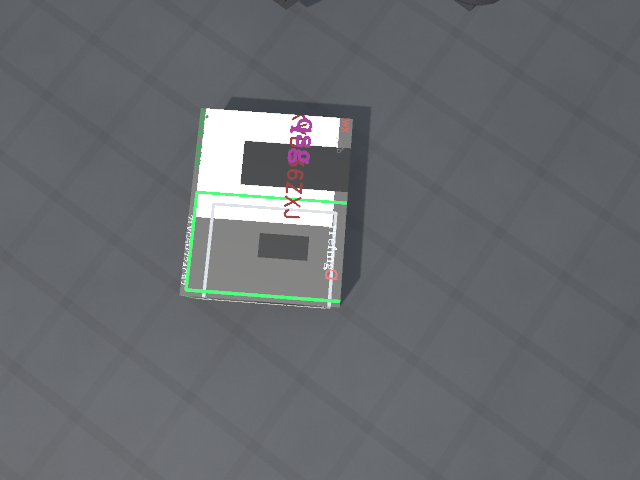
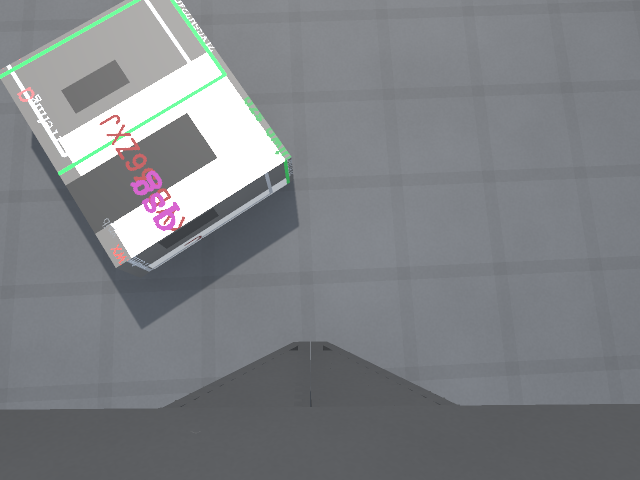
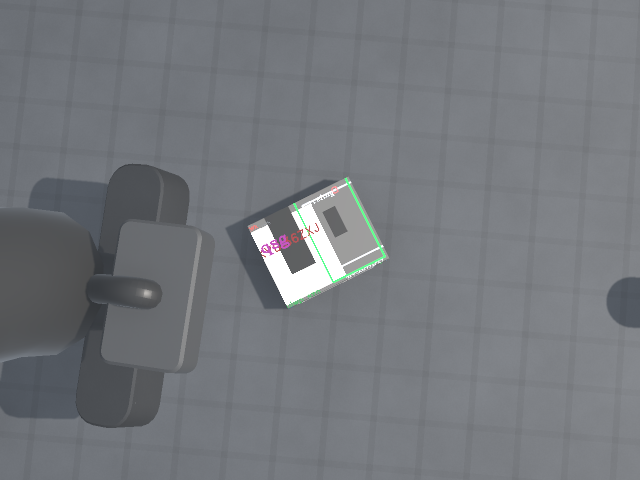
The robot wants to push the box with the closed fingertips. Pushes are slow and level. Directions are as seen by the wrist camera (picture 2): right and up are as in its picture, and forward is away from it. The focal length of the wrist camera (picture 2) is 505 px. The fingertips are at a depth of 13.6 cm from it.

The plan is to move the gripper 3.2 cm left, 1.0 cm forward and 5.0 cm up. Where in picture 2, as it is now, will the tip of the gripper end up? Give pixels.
[202, 187]

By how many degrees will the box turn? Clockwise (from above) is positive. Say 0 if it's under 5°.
0
